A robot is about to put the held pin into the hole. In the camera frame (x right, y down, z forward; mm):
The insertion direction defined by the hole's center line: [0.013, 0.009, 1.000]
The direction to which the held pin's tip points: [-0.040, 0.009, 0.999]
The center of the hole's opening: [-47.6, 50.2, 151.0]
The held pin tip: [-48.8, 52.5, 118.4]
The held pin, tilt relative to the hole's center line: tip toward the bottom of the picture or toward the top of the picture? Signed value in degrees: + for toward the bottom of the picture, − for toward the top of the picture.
0

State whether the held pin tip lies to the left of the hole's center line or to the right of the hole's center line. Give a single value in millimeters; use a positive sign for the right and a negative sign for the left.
-0.8

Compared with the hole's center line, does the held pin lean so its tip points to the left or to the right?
Left

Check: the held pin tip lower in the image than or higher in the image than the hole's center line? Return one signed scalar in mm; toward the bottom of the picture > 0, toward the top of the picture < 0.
2.6
